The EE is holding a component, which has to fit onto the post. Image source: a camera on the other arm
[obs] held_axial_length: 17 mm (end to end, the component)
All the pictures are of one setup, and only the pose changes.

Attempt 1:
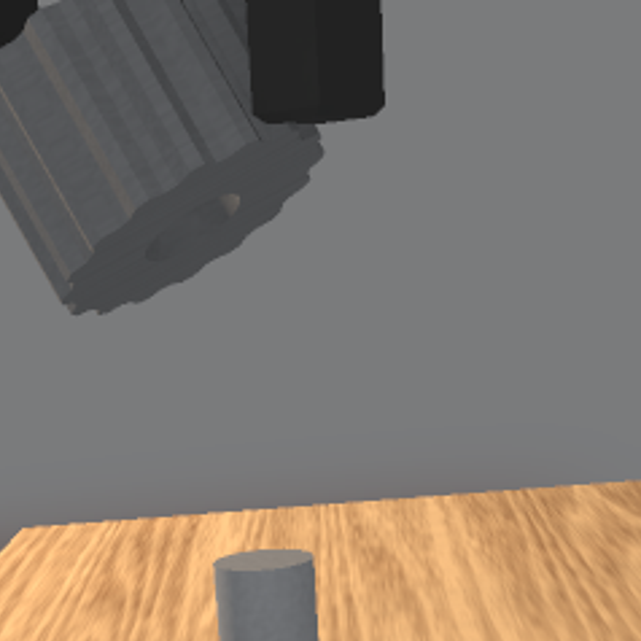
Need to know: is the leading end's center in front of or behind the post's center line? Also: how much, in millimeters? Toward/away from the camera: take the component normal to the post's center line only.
2.4 mm behind
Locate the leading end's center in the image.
(192, 228)

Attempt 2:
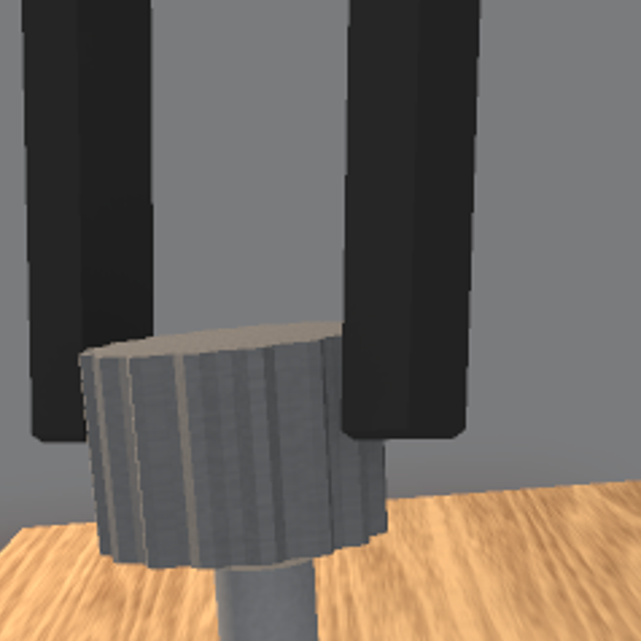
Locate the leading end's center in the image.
(242, 537)

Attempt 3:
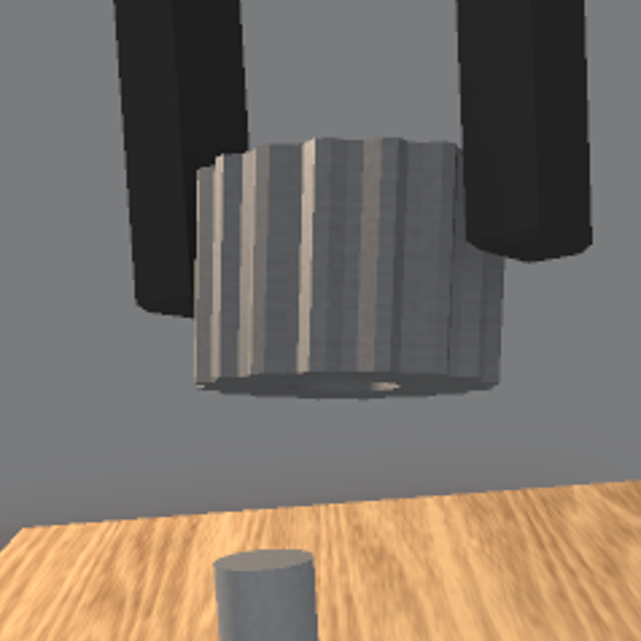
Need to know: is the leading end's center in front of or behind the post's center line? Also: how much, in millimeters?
1.2 mm in front
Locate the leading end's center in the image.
(344, 386)

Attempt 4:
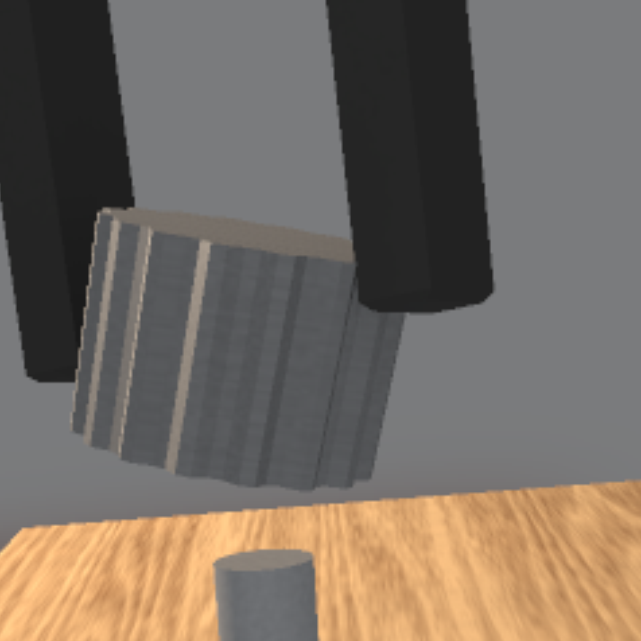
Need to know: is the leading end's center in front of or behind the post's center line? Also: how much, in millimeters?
5.4 mm in front
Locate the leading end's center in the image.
(221, 448)

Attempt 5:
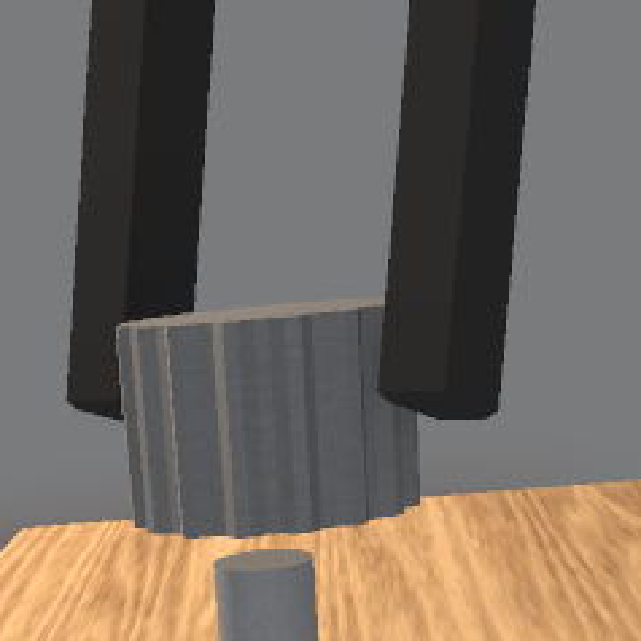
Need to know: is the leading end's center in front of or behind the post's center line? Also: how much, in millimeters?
2.0 mm behind
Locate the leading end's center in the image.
(275, 511)

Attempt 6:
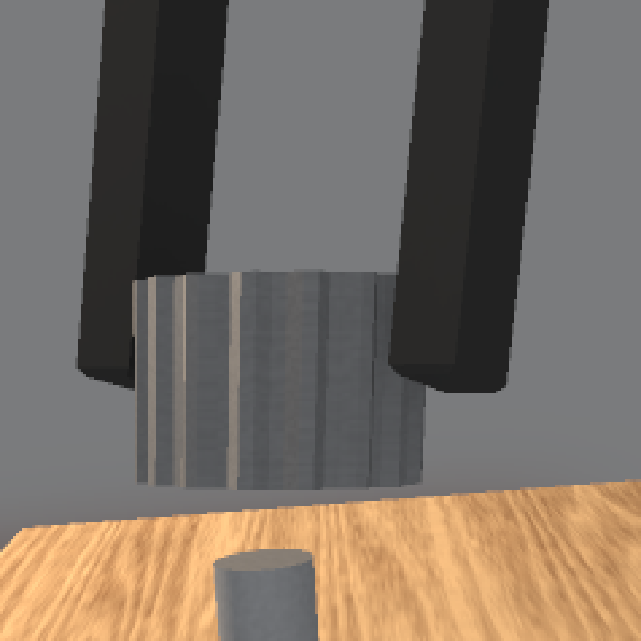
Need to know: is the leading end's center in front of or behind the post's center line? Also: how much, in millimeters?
3.1 mm behind
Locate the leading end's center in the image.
(276, 481)
